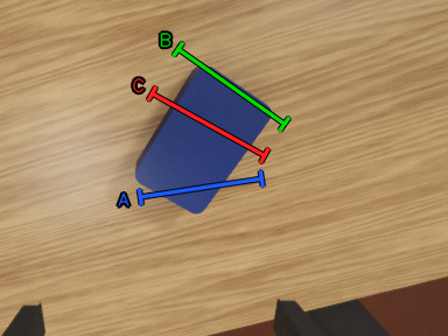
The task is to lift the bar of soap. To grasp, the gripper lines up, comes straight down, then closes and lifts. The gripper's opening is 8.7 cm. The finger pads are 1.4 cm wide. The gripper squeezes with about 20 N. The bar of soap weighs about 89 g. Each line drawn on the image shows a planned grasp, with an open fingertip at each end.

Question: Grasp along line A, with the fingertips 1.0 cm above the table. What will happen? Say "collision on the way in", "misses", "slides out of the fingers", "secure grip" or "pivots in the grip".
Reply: slides out of the fingers
